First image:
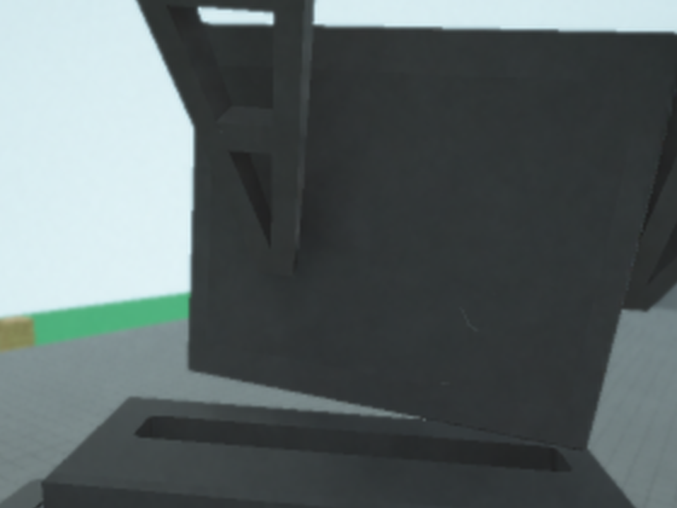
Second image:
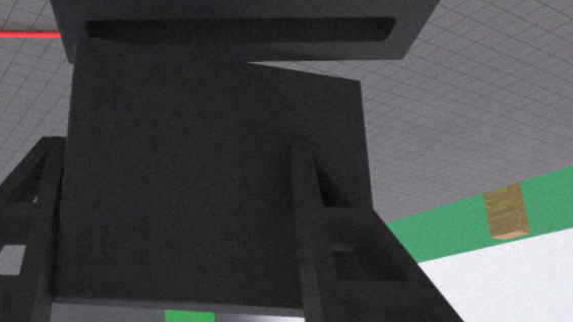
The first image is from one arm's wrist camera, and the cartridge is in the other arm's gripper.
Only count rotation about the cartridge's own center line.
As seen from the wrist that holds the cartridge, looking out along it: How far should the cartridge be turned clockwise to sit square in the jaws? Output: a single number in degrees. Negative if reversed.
-14
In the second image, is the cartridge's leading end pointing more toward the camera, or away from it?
away
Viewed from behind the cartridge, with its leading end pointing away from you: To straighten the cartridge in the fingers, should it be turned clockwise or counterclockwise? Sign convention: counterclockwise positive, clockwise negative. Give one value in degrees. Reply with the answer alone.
14
